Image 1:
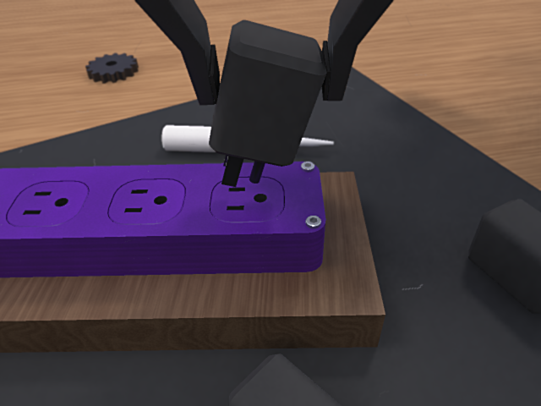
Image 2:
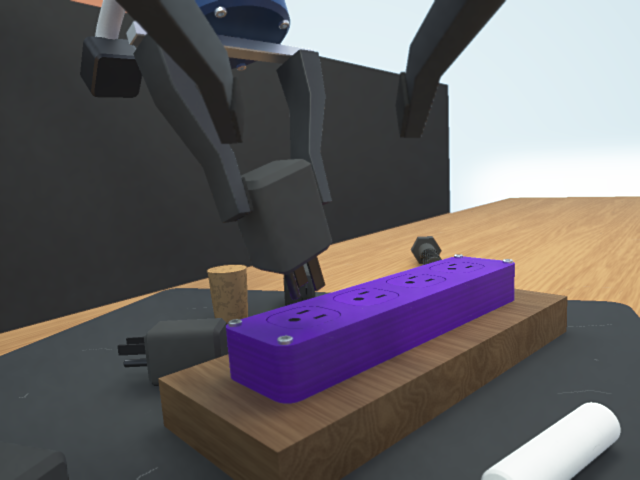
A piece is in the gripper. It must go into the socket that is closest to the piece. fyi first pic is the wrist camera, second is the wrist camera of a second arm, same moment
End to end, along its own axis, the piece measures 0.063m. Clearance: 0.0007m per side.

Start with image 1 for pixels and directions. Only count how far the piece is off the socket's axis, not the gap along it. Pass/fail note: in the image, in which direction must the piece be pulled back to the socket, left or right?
Right
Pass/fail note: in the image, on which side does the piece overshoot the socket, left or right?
Left
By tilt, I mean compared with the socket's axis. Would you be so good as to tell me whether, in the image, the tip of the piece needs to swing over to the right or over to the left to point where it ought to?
It needs to swing 16.7° over to the right.
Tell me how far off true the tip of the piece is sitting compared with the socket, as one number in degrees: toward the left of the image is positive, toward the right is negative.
16.7°
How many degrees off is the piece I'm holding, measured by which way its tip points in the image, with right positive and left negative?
-16.7°
